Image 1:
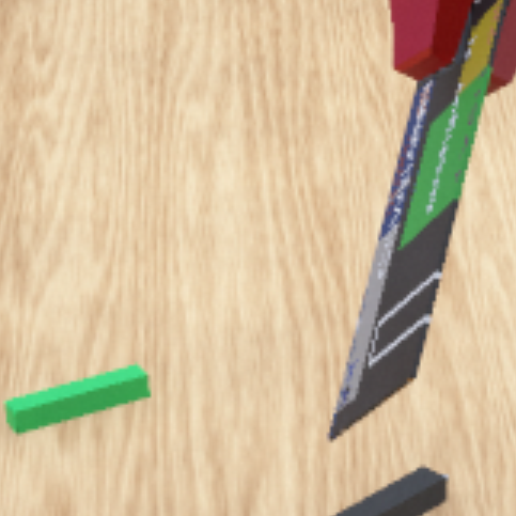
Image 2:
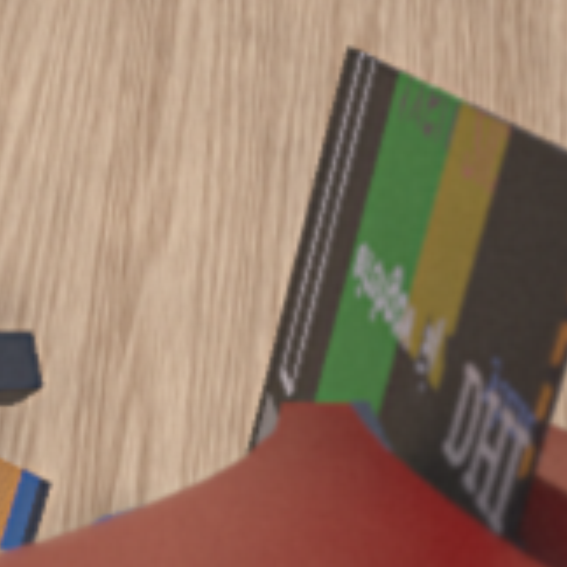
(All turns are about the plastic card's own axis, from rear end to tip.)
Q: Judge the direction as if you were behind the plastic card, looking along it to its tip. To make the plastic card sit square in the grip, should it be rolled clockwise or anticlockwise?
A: Anticlockwise
